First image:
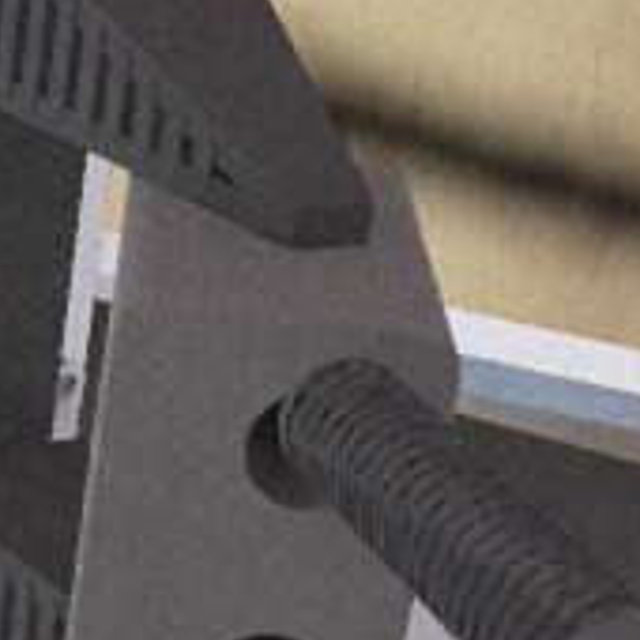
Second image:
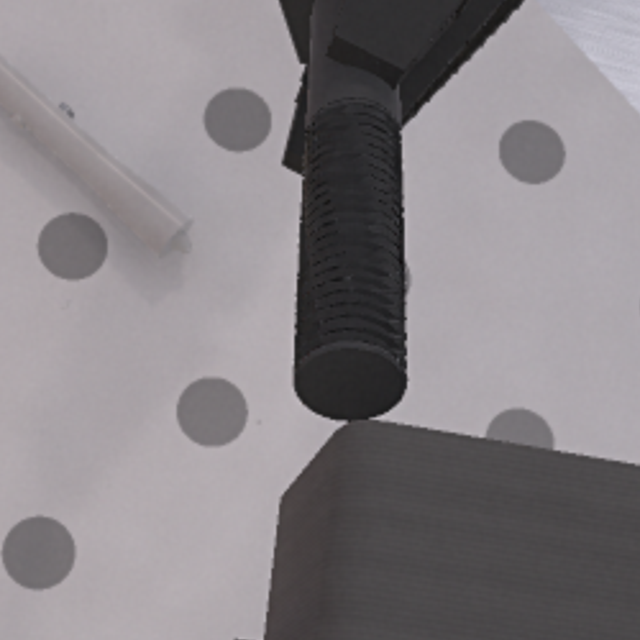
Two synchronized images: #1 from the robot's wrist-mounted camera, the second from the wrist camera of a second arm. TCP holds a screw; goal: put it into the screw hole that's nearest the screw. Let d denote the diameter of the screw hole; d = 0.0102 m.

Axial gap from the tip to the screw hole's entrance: 8.3 mm
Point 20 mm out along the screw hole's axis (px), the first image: (324, 580)
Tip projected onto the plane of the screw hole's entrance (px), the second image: (340, 479)

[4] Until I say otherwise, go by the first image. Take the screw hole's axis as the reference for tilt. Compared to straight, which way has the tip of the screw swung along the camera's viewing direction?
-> Toward the camera

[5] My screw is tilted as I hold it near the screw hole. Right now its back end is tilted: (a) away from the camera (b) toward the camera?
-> a
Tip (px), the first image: (336, 413)
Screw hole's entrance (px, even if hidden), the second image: (425, 492)
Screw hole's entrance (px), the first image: (310, 452)
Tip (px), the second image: (349, 386)
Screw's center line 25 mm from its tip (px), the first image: (519, 594)
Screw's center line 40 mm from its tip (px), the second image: (353, 109)

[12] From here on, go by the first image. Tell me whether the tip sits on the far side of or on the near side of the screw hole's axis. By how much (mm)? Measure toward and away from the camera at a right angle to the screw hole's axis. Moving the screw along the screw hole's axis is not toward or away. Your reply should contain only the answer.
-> Near side, 6.8 mm

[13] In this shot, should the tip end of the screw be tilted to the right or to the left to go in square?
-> It should be tilted to the right.

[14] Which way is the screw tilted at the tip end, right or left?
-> Left
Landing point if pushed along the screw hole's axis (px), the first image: (330, 367)

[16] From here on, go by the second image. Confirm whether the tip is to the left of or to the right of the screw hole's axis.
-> Left

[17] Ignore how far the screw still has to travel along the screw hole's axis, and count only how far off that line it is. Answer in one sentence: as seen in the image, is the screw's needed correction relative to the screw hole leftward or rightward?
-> Its needed correction is rightward.
